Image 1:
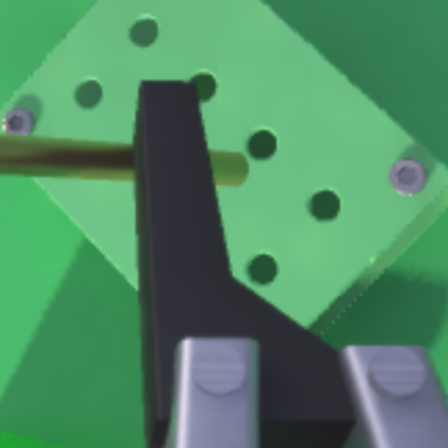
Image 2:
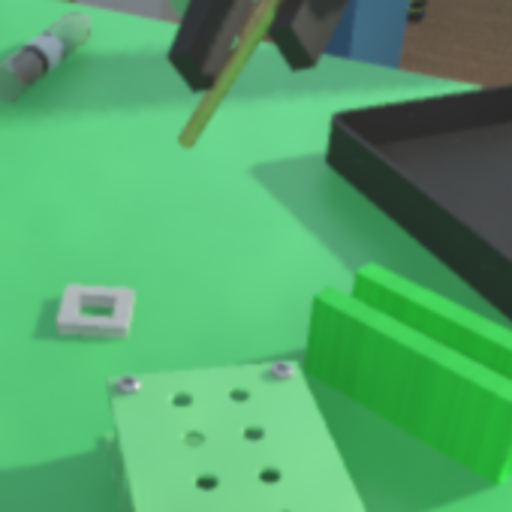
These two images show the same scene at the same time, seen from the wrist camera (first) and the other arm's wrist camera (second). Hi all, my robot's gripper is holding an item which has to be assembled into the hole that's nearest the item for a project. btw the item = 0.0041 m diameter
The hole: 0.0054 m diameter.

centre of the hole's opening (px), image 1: (324, 204)
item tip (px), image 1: (237, 169)
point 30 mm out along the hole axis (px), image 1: (285, 188)
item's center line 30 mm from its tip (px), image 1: (33, 156)
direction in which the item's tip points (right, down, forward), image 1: [0.76, 0.04, 0.65]
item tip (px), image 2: (184, 142)
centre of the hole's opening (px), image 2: (181, 399)
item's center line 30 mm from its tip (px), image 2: (250, 38)
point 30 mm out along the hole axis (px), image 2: (185, 304)
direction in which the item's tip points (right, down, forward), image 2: [-0.42, 0.56, 0.72]
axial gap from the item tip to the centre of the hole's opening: 71 mm
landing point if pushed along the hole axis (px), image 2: (173, 390)
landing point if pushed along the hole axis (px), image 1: (345, 214)
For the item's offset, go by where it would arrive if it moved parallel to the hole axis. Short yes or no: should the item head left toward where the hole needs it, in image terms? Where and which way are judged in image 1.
Yes
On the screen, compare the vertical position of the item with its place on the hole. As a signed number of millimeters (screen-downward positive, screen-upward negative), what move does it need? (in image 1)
-2 mm
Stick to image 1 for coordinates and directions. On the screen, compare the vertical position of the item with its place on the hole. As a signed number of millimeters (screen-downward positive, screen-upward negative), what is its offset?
+2 mm
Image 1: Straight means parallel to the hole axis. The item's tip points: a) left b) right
b
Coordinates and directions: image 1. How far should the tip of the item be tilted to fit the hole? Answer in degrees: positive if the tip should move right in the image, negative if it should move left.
-28°
